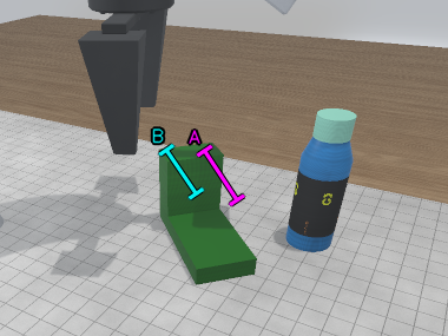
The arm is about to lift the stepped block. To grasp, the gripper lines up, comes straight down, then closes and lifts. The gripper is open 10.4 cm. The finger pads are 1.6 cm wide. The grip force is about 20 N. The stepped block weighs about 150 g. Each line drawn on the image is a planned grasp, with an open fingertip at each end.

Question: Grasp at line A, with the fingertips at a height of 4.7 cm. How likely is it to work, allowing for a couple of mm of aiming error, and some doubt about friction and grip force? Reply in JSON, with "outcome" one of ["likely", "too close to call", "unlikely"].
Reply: {"outcome": "likely"}
